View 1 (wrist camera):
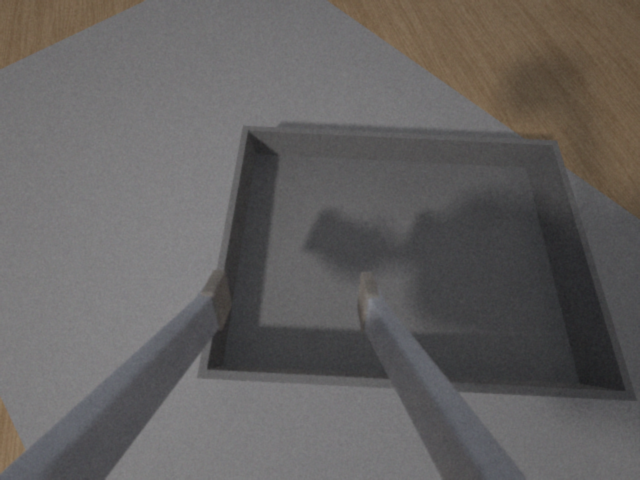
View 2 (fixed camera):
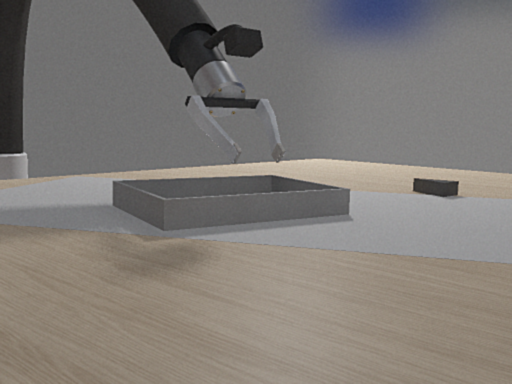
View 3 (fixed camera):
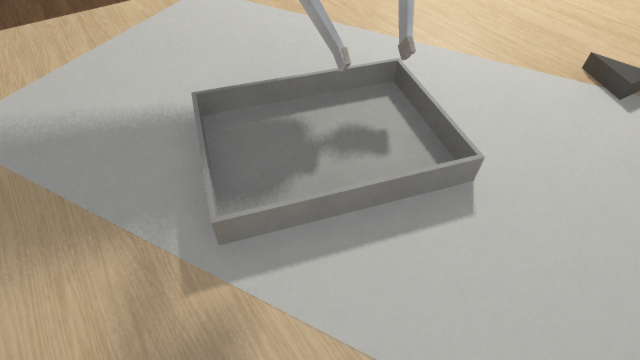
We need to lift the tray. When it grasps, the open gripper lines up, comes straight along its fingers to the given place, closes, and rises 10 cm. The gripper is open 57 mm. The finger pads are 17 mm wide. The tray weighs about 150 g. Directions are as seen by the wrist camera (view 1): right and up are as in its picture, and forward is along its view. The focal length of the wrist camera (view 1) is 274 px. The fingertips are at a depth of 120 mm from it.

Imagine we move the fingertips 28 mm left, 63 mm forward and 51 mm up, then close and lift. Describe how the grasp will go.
It's held firmly, and lifts cleanly.

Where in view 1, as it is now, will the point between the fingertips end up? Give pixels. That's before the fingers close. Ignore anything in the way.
(261, 195)

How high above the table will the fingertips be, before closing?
12 mm

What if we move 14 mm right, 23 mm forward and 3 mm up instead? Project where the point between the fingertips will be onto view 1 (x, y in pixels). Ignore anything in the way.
(324, 276)

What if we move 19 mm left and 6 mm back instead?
(246, 292)

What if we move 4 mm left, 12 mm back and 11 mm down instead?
(281, 322)

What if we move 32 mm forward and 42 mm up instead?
(299, 203)
